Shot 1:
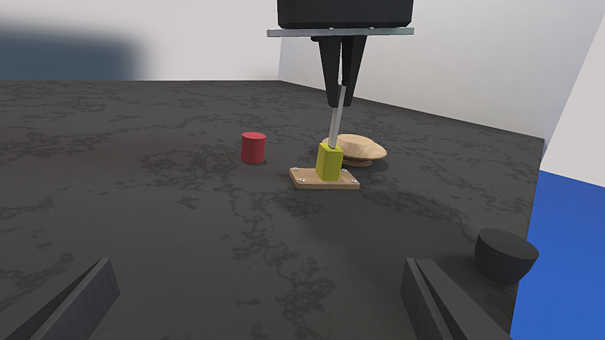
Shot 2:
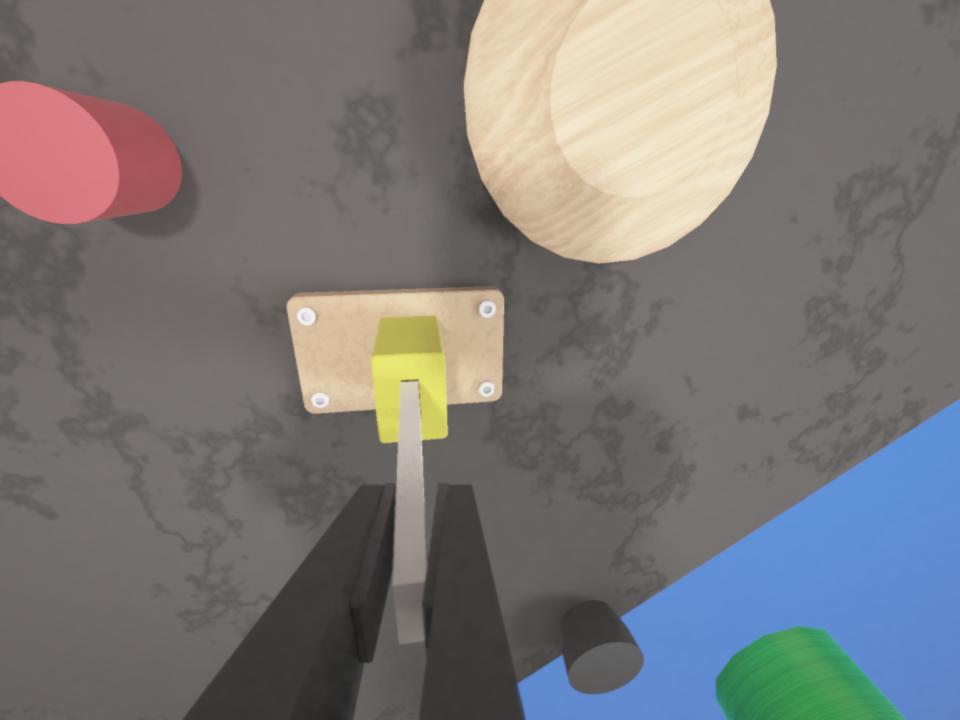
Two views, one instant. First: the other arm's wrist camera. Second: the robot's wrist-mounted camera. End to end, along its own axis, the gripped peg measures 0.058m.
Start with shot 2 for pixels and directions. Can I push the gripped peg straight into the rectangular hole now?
Yes. It's lined up and straight, so guide it straight in.
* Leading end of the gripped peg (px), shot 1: (331, 146)
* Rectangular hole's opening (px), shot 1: (331, 147)
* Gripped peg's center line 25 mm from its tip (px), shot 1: (335, 120)
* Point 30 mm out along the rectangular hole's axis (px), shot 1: (336, 116)
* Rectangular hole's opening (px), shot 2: (411, 399)
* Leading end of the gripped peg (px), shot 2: (410, 401)
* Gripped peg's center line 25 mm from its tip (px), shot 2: (411, 462)
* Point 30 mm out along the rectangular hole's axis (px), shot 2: (411, 474)
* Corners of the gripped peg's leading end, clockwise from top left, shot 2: (400, 382), (418, 381), (420, 420), (403, 421)
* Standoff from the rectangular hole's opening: 1.1 mm
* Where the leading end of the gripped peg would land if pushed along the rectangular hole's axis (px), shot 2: (410, 399)
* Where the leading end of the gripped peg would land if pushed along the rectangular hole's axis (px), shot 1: (331, 147)
